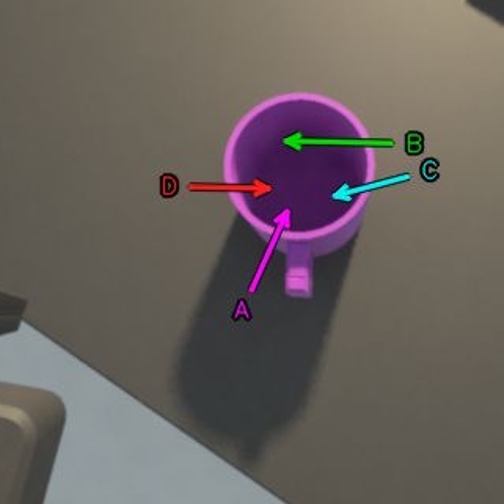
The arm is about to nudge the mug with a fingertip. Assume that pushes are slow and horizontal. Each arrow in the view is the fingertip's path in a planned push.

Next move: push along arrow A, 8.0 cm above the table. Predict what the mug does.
It slides along with almost no turn.
